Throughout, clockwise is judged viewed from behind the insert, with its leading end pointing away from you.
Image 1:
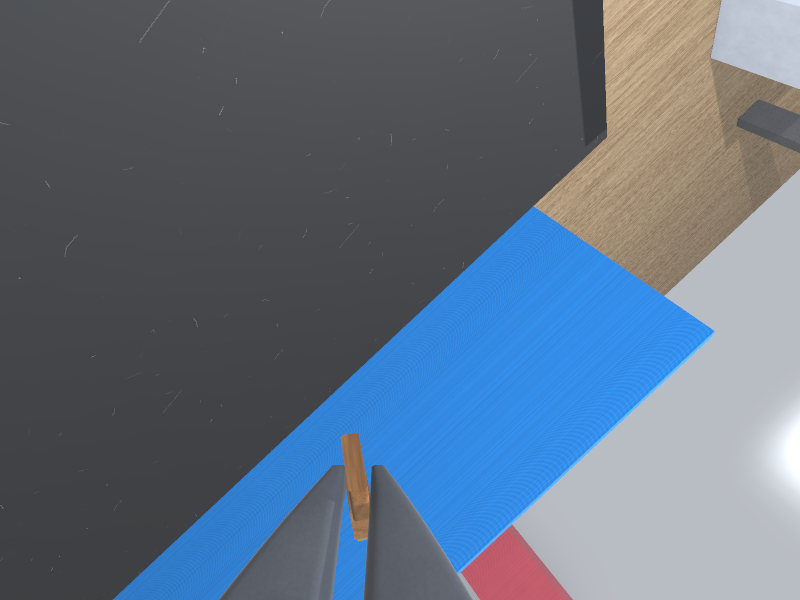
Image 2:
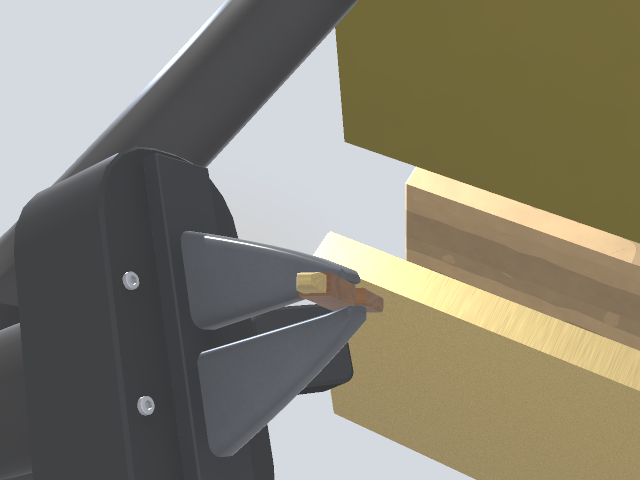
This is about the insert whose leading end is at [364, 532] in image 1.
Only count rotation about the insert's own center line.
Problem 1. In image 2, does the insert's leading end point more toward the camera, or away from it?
Toward
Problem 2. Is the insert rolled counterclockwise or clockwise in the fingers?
Counterclockwise
